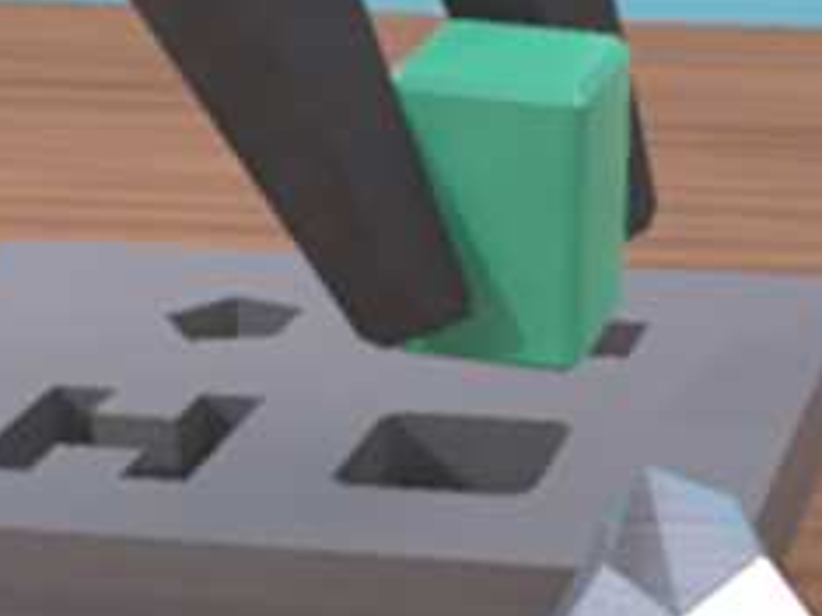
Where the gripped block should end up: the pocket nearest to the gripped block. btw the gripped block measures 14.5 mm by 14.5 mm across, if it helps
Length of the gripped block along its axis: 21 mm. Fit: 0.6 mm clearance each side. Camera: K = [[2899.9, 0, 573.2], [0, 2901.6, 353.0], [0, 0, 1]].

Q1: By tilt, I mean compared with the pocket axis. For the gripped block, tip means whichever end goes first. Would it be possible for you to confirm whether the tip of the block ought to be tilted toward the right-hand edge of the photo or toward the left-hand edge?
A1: It ought to be tilted toward the right-hand edge.
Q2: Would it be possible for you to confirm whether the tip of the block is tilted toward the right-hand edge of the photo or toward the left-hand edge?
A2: It is tilted toward the left-hand edge.
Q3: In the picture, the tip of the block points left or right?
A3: left
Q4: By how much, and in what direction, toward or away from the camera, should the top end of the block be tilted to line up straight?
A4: 4.2° away from the camera
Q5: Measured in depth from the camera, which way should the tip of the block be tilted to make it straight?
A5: Toward the camera
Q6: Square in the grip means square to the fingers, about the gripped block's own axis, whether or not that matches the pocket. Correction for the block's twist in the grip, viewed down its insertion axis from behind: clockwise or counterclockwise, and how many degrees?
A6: Clockwise 21.7°
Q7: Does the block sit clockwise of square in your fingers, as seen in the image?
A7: No
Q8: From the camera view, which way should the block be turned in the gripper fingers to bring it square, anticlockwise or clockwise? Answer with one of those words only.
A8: clockwise
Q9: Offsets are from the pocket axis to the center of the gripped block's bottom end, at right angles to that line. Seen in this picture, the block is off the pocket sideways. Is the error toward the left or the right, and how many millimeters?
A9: Toward the right, 4.2 mm
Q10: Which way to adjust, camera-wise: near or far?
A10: Far.
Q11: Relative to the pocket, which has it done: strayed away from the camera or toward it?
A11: toward
